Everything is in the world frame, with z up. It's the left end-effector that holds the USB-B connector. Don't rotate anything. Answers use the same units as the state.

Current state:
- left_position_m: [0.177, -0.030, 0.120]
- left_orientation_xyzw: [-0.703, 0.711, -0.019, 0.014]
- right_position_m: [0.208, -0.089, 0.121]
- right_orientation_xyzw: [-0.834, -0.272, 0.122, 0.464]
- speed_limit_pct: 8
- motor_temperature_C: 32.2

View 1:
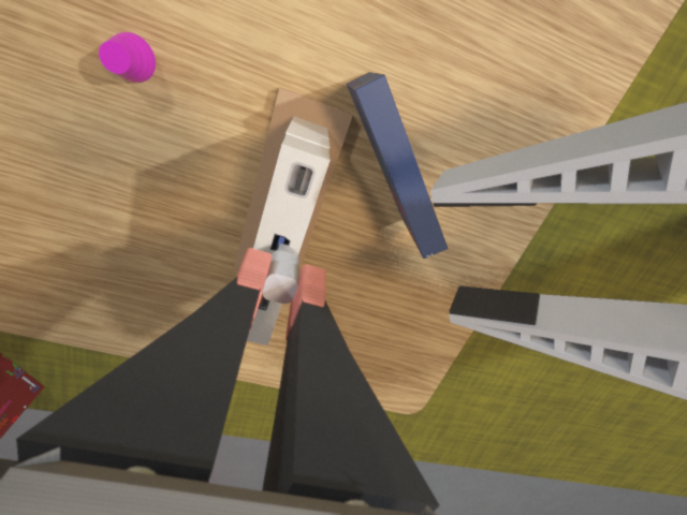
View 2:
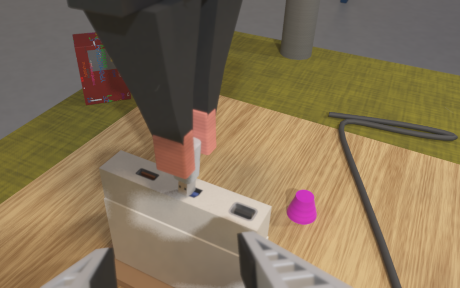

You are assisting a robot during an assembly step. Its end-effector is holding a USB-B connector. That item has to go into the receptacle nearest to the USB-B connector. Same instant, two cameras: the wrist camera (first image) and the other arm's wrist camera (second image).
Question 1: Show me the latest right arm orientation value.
[-0.834, -0.272, 0.122, 0.464]

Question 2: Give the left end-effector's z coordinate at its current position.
0.120
